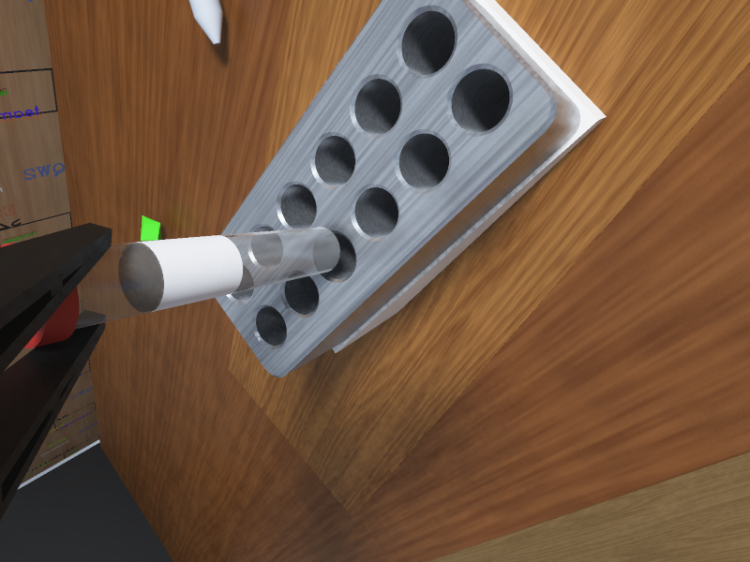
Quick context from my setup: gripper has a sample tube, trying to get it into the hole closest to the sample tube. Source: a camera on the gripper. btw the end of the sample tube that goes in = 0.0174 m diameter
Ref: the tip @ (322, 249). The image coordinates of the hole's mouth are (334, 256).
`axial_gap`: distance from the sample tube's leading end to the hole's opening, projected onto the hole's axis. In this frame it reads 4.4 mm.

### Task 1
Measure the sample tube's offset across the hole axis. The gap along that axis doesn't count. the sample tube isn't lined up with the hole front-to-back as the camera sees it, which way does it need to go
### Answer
forward, toward the camera
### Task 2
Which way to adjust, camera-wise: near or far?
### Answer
Near.
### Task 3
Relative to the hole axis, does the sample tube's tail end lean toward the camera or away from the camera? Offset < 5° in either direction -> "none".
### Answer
none
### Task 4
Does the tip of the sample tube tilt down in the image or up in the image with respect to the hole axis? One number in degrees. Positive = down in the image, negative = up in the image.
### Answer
4
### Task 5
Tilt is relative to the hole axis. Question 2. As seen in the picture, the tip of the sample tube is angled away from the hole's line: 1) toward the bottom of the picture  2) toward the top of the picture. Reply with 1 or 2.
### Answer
1
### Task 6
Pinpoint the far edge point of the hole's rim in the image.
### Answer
(316, 261)
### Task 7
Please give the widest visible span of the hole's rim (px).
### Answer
47
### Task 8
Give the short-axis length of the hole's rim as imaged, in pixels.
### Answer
37
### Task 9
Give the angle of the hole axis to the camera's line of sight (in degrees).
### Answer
37
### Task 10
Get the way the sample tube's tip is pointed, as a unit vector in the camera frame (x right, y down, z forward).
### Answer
[0.50, -0.15, 0.85]
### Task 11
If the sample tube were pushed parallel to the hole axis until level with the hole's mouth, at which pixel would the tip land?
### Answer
(329, 248)
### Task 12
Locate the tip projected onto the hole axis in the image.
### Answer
(327, 258)
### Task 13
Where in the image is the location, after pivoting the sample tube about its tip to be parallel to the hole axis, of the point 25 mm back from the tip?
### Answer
(278, 261)
